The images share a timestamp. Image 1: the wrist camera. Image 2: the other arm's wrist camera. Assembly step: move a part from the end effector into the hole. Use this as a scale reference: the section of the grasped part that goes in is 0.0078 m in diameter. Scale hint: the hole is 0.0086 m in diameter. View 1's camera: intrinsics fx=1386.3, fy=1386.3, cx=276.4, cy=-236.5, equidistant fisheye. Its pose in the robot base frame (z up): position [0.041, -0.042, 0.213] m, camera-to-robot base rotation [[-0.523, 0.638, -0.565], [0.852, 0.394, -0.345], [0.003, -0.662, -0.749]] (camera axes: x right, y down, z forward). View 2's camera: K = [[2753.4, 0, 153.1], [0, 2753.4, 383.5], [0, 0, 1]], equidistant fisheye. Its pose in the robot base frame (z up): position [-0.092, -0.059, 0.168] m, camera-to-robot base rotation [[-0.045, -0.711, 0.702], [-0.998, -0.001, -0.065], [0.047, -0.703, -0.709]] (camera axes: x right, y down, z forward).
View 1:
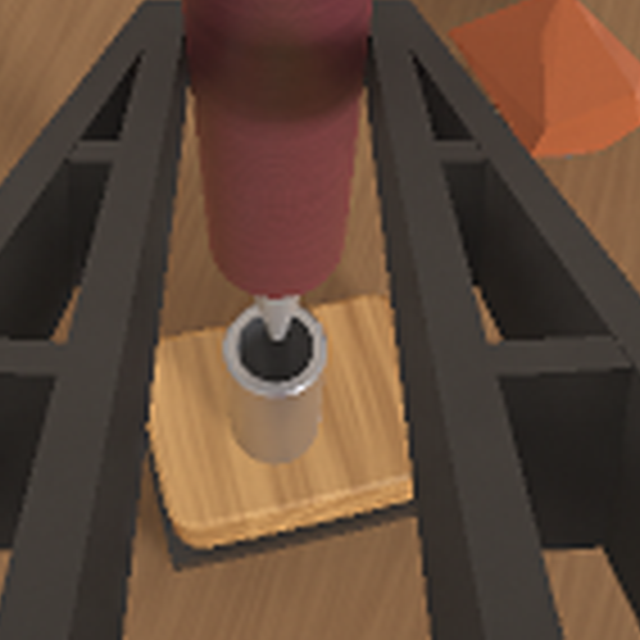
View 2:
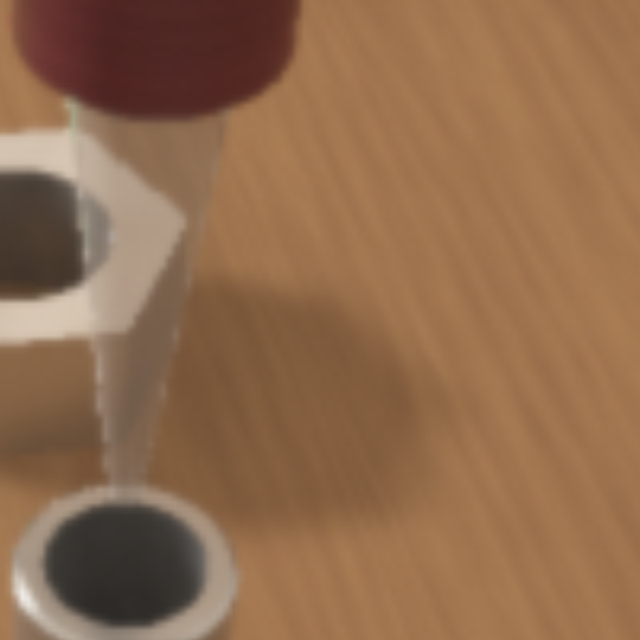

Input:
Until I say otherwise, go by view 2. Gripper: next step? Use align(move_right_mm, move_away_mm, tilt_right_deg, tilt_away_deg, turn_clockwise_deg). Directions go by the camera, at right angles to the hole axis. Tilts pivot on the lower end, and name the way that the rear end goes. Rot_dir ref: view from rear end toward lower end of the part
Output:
align(0.2, -0.1, 0, 0, 0)
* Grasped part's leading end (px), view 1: (276, 334)
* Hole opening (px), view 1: (275, 346)
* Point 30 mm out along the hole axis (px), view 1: (275, 251)
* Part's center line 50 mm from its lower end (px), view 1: (276, 136)
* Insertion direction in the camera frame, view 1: [0.00, 0.66, 0.75]
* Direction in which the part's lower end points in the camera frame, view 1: [0.00, 0.66, 0.75]
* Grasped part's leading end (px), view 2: (125, 494)
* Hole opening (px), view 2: (125, 563)
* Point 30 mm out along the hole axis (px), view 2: (153, 114)
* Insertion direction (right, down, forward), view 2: [-0.05, 0.70, 0.71]
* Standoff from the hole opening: 5.2 mm
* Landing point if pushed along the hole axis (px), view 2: (121, 562)
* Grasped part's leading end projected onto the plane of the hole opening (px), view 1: (276, 348)
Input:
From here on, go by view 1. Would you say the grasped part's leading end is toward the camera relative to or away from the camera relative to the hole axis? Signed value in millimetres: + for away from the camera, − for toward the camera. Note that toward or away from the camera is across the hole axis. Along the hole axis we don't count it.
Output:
-0.2
